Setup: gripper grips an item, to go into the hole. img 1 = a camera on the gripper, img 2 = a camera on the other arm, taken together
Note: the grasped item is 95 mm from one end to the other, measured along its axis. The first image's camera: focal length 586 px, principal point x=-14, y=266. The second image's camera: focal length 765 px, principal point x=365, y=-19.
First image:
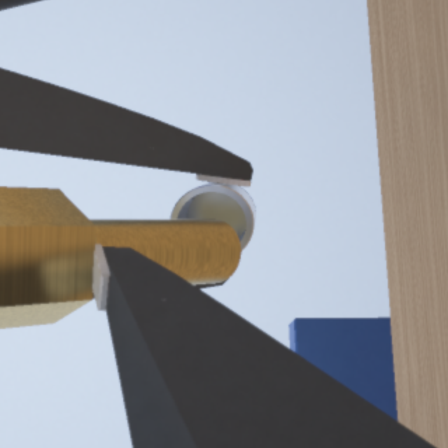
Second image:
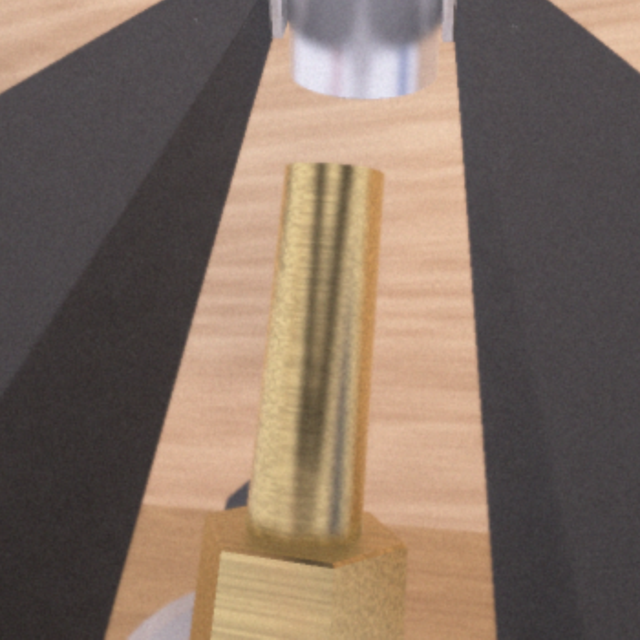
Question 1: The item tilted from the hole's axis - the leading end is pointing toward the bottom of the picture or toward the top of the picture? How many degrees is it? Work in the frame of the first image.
3 degrees down
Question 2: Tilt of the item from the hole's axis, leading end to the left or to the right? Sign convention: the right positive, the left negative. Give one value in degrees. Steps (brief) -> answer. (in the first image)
Leading end at x=213, y=251
50 mm back along its center line: x=77, y=256
If it were straight, that would be at x=194, y=284
The difference has a component of 125.5 px to the left
At about 4.3 px/mm, that's 125.5 / 4.3 = 29.2 mm
Its tail end leans asin(29.2 / 50) = 36° that way, so its leading end points to the right
Answer: 36
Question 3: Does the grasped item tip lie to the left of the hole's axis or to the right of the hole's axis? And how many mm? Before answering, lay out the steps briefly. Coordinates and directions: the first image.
Leading end at x=213, y=251, hole at x=210, y=224
Gap along the axis ≈ 21.4 mm
Pushed straight in, it lands at x=219, y=241
Its miss has a component of 10.0 px to the right
Scale that way ≈ 3.28 px/mm
Offset = 10.0 / 3.28 = 3.0 mm
Answer: 3.0 mm right
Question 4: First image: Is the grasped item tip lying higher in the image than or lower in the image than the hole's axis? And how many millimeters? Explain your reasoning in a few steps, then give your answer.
Leading end at x=213, y=251, hole at x=210, y=224
Gap along the axis ≈ 21.4 mm
Pushed straight in, it lands at x=219, y=241
Its miss has a component of 16.6 px toward the bottom of the picture
Scale that way ≈ 3.05 px/mm
Offset = 16.6 / 3.05 = 5.4 mm
Answer: 5.4 mm lower
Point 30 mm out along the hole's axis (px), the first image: x=201, y=235
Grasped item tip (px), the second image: x=335, y=170
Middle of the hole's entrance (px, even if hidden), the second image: x=363, y=71
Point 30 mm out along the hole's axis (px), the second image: x=359, y=224
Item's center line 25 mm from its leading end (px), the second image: x=322, y=316
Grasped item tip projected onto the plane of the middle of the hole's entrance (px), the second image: x=336, y=62
